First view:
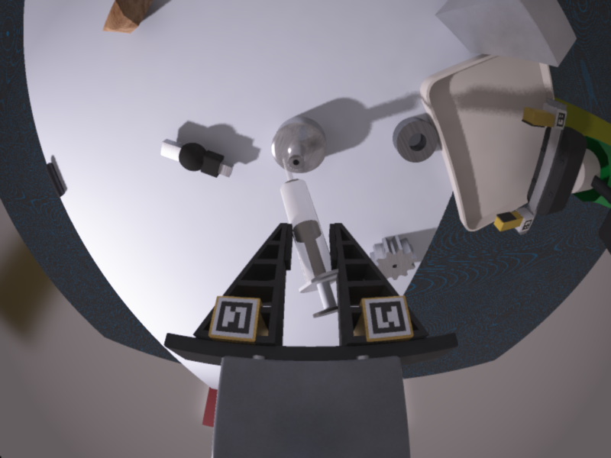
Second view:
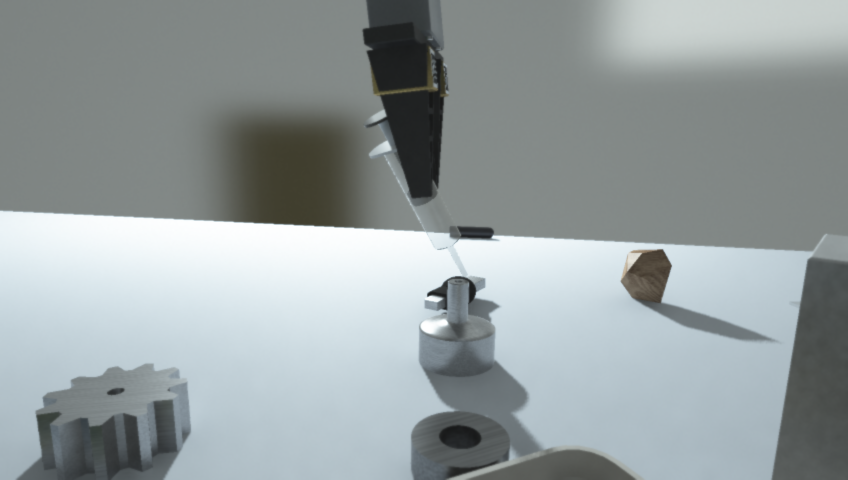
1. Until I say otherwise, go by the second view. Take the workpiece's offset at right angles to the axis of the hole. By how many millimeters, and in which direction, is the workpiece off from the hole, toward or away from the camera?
6.9 mm away from the camera

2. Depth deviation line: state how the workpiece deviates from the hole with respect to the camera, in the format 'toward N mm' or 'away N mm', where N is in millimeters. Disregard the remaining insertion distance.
away 6.9 mm

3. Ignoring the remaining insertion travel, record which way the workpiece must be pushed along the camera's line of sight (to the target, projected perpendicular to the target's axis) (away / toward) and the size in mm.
Toward, 6.9 mm

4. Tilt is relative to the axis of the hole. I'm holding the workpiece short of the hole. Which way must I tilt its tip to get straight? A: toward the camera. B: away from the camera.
A

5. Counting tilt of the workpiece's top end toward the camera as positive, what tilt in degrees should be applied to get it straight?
-18°

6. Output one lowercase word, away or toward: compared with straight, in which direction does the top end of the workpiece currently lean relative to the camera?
toward

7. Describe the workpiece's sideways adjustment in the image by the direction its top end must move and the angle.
Right, 25°

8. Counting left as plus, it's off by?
-3.6 mm

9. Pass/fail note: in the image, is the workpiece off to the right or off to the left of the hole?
Off to the right

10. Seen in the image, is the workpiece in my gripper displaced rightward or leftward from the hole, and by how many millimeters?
Rightward, 3.6 mm
